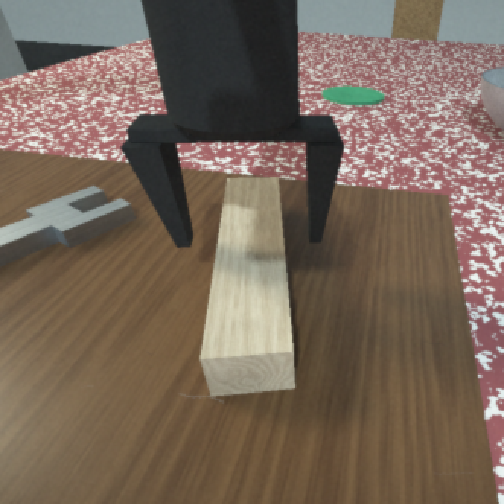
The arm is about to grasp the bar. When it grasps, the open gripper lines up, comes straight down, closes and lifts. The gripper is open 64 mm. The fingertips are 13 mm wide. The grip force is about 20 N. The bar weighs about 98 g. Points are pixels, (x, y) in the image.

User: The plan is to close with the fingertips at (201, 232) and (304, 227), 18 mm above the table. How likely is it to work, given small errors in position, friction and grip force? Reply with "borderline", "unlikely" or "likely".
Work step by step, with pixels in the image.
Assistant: Way in: clear.
The fingers overlap it by 8 mm from their tips.
Width at the pads: 36 mm
Once gripped, the pads press on it head-on.
Weight: about 98 g
Center of mass: (253, 258), 24 mm horizontally from the middle of where it's gripped
The pads can hold that.
Answer: likely
